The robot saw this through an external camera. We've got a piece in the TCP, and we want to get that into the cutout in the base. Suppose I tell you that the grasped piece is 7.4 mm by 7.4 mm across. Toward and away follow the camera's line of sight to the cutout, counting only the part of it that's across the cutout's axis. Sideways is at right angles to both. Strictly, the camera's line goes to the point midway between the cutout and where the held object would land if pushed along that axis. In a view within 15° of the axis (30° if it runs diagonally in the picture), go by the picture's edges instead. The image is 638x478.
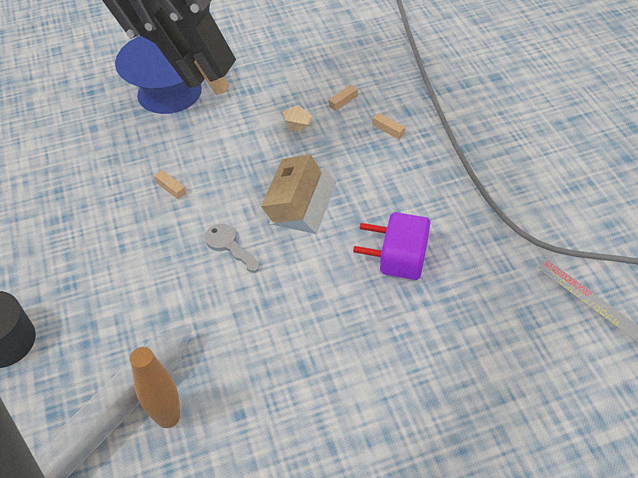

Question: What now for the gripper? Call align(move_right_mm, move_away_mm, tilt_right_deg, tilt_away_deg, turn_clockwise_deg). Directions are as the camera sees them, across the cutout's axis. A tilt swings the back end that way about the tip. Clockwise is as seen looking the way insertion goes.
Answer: align(4.5, 0.2, -1, -5, 1)

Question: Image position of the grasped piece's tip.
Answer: (223, 90)

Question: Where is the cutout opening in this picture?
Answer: (287, 171)

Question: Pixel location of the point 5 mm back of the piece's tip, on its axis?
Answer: (218, 83)

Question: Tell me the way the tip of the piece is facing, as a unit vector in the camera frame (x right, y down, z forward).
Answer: [0.46, 0.70, 0.55]

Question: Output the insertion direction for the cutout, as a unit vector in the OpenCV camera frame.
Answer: [0.45, 0.64, 0.62]

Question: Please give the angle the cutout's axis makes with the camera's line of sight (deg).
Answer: 57

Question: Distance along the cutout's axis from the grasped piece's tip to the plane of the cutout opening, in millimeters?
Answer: 73.8 mm

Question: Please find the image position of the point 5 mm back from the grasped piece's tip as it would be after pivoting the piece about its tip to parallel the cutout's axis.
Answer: (218, 84)

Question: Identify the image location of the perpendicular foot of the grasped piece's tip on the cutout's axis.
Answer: (229, 86)

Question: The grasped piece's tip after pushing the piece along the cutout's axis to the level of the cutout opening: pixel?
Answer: (281, 175)
